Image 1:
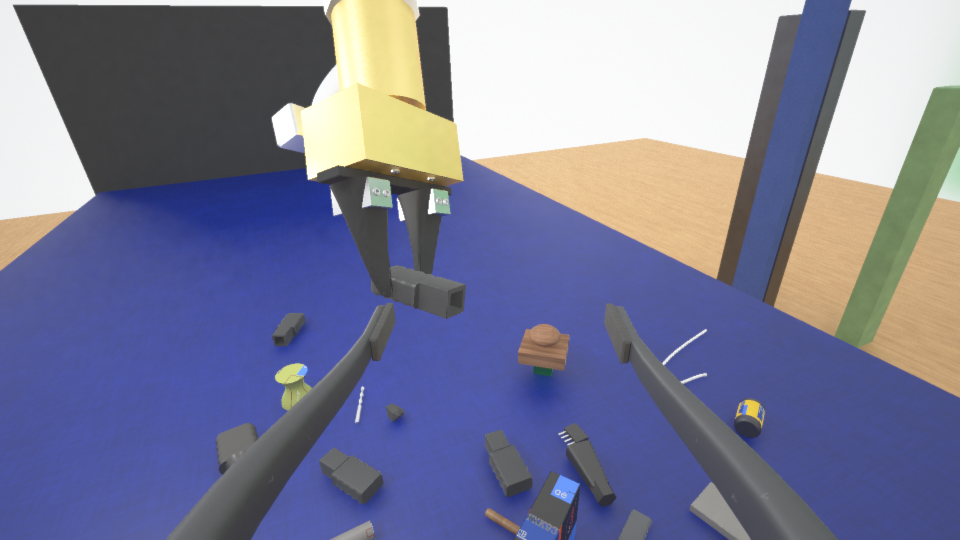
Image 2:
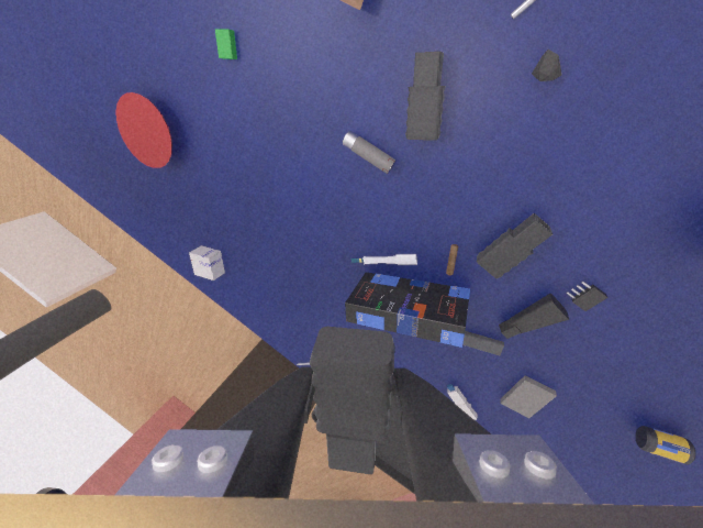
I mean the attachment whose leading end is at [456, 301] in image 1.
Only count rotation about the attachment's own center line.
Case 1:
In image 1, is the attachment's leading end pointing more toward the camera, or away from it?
Toward
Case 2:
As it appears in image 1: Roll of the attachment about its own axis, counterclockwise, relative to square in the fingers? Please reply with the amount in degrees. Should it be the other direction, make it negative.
7
